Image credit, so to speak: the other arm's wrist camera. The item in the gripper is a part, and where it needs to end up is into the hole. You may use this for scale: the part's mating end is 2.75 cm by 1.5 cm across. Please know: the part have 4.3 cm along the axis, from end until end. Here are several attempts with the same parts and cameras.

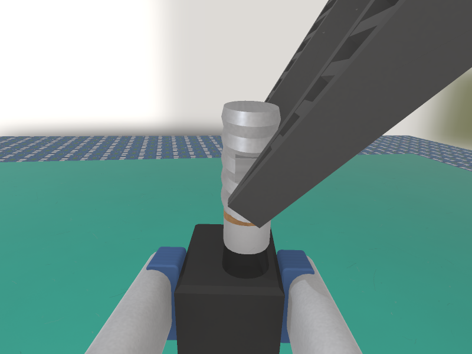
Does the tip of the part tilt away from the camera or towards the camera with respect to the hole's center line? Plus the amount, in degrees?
0 degrees

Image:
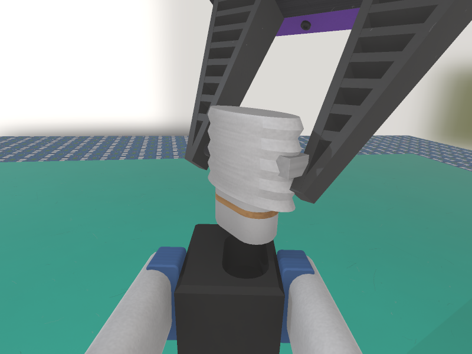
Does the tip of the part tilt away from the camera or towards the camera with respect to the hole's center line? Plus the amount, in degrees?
0 degrees

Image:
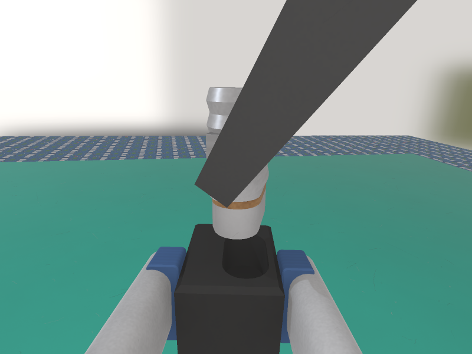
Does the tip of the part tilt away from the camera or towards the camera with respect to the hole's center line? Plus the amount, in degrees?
Towards, 1 degree
